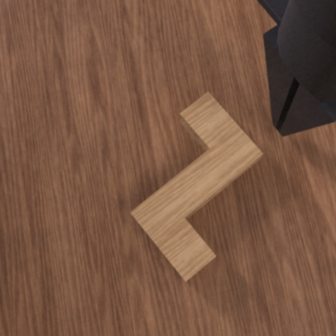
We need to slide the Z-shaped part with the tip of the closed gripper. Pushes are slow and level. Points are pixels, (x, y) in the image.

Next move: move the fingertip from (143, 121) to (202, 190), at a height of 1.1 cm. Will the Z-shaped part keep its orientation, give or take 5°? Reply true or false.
true
